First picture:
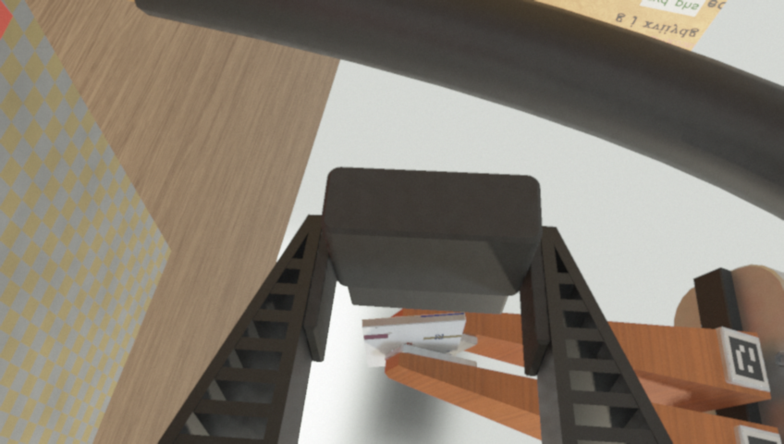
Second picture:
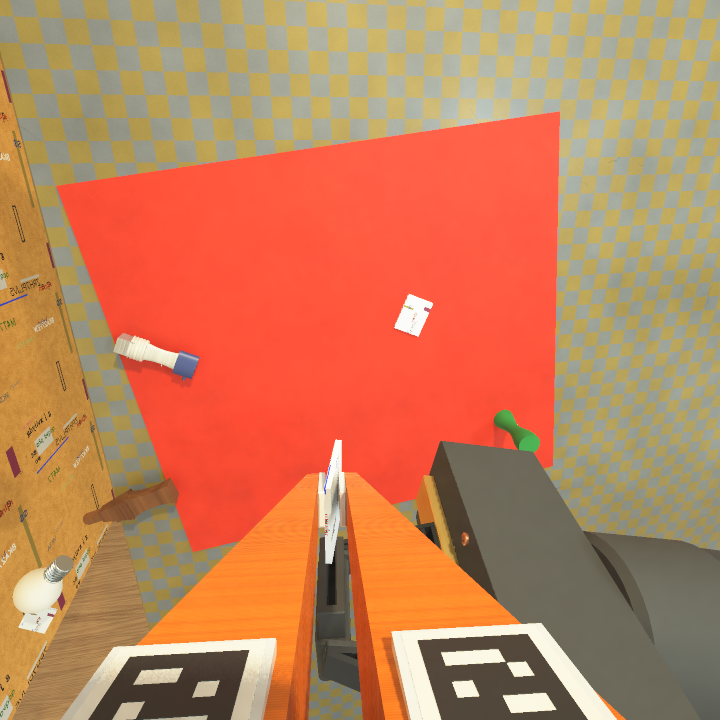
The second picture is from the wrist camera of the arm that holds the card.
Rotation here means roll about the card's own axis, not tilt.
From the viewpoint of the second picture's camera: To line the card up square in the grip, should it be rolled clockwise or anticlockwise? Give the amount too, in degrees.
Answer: 9.3° anticlockwise
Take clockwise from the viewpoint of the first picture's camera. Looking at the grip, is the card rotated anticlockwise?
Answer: Yes
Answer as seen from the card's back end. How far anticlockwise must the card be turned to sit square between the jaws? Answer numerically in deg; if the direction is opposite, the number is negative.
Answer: 9.3
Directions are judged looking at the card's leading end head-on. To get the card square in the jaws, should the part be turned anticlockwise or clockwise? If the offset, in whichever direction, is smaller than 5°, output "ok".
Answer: Clockwise
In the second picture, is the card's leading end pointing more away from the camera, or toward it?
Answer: Away
